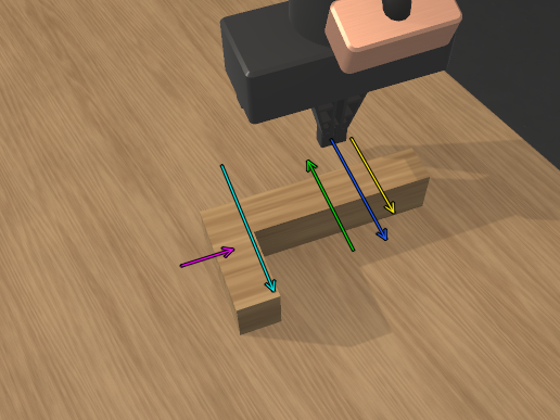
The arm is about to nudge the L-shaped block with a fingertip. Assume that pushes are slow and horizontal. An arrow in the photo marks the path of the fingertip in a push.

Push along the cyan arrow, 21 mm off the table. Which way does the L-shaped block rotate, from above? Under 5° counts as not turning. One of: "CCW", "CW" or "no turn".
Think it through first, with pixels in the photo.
The push goes from [221, 165] to [273, 290].
In the photo, it goes mostly down.
The center of mass is at [299, 226].
The push's line passes left of the center of mass.
Pushing down, left of the center of mass, turns it counterclockwise.
Answer: CCW
